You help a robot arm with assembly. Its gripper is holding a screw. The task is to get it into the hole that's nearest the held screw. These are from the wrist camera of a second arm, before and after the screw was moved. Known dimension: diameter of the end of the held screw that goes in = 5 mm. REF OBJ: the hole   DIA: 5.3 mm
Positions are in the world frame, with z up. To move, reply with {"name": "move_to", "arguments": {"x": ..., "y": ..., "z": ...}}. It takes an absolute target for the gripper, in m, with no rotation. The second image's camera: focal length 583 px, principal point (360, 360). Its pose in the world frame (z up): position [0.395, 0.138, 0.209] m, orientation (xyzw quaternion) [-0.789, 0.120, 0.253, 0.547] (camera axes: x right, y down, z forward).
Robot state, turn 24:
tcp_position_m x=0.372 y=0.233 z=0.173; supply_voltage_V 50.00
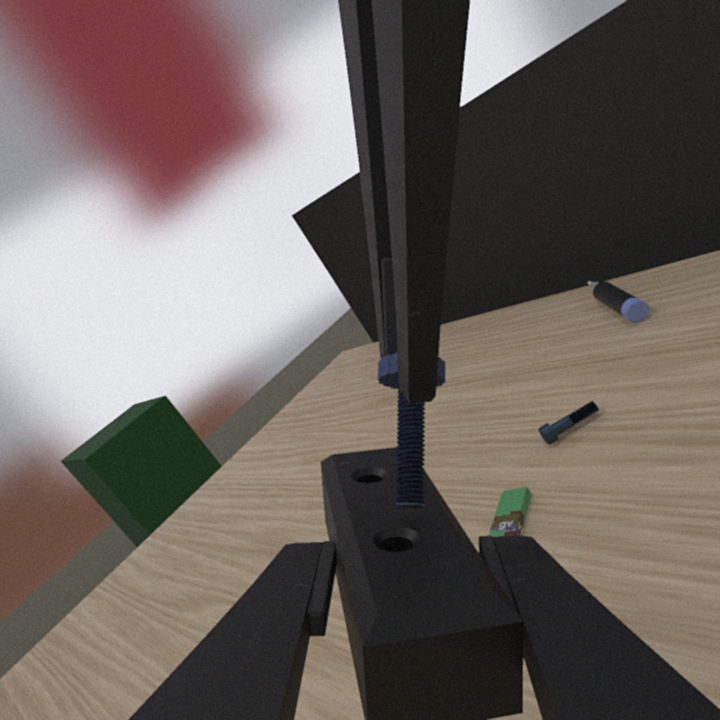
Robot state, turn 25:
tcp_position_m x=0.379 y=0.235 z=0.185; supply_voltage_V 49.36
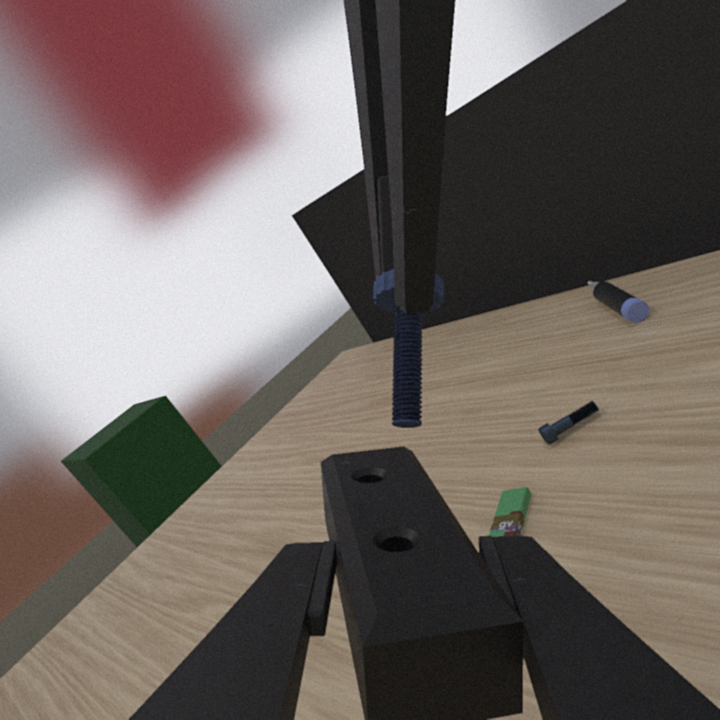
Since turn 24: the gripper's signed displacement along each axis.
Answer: x=0.007 y=0.002 z=0.012
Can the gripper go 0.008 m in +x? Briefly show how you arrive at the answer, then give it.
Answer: Now at x=0.379 y=0.235 z=0.185
Move by x=0.008 y=0.000 z=0.000
x: 0.379 + 0.008 = 0.387
y: 0.235 + 0.000 = 0.235
z: 0.185 + 0.000 = 0.185
=> {"name": "move_to", "arguments": {"x": 0.387, "y": 0.235, "z": 0.185}}
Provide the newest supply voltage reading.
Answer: 49.36 V
